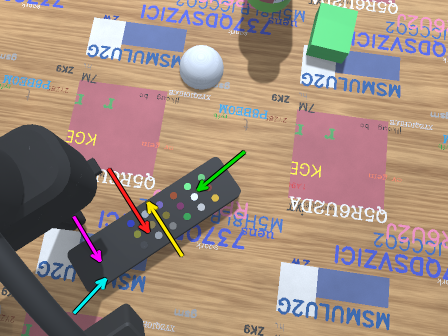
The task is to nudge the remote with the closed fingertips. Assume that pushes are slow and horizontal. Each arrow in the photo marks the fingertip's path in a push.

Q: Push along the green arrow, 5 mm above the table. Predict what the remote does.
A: It slides along with almost no turn.

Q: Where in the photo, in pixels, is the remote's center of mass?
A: (156, 223)

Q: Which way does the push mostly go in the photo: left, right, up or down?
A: left

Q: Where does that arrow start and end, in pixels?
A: From (243, 152) to (198, 189)
